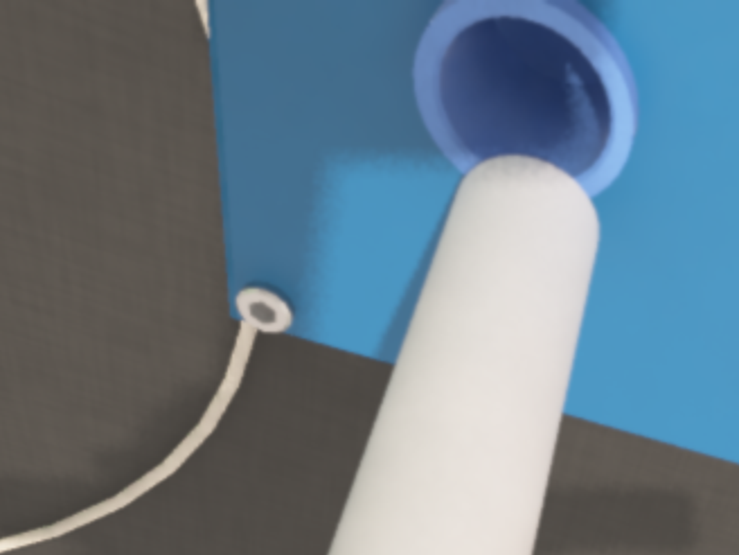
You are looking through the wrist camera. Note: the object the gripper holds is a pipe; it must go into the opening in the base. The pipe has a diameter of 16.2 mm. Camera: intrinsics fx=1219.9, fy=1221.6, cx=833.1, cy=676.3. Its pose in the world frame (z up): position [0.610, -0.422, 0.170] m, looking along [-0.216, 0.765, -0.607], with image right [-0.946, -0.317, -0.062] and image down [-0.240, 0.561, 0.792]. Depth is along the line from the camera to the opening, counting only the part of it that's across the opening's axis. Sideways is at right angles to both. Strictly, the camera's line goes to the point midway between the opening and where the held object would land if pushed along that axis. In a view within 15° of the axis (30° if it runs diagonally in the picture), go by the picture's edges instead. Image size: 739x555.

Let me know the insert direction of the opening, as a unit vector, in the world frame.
[0.00, 0.00, -1.00]
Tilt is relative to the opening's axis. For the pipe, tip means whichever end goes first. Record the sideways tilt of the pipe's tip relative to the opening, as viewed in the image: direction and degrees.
Left, 3°
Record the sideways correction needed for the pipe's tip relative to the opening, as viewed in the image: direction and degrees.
Right, 3°
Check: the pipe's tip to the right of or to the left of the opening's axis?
Right
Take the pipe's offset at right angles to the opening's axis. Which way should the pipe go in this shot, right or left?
It should go left.
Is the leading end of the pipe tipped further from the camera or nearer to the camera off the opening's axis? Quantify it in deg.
Further, 3 degrees
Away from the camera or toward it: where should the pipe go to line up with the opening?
Toward it
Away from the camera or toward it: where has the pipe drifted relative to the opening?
Away from it
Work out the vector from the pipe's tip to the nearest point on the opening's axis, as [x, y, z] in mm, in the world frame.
[2.6, -11.4, 0.0]
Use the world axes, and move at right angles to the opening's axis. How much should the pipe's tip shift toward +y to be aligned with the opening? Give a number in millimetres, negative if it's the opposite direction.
-11.4
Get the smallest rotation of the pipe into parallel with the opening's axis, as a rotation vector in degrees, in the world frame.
[-2, 3, 0]
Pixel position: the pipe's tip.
(527, 222)
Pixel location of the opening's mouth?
(524, 107)
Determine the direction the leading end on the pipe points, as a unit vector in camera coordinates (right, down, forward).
[0.00, -0.78, 0.62]
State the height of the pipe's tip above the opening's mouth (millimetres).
3.9 mm
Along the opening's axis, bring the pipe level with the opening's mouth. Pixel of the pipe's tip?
(534, 203)
